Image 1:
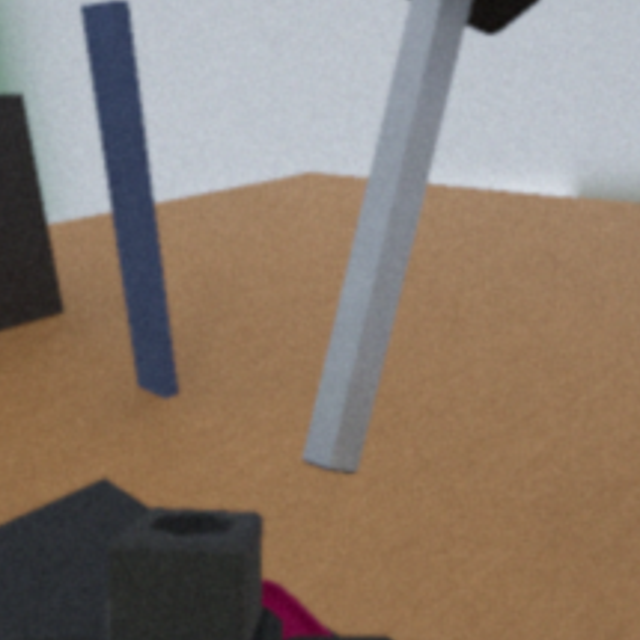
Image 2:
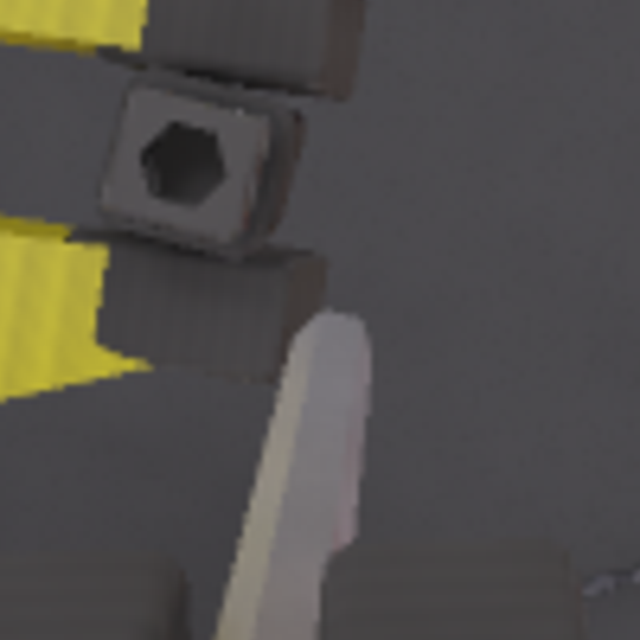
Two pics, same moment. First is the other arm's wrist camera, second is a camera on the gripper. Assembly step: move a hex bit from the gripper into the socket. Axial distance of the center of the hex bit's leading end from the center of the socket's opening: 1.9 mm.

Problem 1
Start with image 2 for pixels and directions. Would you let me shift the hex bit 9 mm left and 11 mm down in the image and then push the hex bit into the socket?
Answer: Not yet. That move goes the wrong way. Swing the hex bit's back end 3° right and 11° up in the image, pivoting on its tip. Move the hex bit 9 mm left and 11 mm up in the image. Then slide it straight in.
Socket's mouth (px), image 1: x=191, y=523
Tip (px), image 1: x=329, y=466
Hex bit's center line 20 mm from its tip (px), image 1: x=390, y=212
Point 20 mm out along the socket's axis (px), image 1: x=195, y=202
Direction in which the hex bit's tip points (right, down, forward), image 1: [-0.22, 0.97, 0.08]
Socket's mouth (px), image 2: x=183, y=165
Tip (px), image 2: x=333, y=345
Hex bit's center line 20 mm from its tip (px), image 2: x=308, y=481
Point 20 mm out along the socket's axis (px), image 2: x=140, y=172
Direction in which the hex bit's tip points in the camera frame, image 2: [-0.01, -0.15, 0.99]
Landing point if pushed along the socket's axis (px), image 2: x=333, y=341
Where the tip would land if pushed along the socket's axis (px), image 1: x=328, y=490

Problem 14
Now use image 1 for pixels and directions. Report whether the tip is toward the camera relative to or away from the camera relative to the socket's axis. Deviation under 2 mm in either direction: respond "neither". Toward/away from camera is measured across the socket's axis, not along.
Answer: Away

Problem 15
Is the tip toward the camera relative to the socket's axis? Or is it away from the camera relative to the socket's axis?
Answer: Away

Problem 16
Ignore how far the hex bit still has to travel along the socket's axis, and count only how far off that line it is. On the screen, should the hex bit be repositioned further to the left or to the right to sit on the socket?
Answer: It should be repositioned further to the left.
